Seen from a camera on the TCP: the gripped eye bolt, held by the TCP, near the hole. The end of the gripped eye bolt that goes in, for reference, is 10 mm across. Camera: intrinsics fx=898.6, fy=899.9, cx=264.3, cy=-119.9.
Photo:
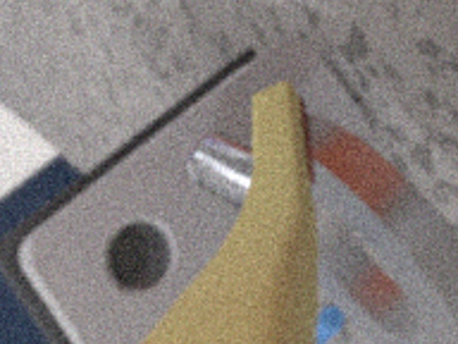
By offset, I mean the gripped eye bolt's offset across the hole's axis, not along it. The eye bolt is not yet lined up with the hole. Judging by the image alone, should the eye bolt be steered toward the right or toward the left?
Toward the left
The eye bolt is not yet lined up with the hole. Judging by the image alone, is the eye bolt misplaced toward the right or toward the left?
Toward the right
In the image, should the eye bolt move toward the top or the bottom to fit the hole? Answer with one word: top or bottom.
bottom
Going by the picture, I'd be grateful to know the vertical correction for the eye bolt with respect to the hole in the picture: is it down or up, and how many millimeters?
Down, 15.7 mm
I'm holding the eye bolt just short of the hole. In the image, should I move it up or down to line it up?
down
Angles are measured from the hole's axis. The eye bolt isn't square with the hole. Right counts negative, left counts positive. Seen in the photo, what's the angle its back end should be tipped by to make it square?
14.1°
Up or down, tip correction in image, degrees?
Down 19.6°
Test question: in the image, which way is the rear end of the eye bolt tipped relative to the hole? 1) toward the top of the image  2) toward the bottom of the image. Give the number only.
2
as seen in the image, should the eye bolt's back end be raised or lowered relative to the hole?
it should be raised.
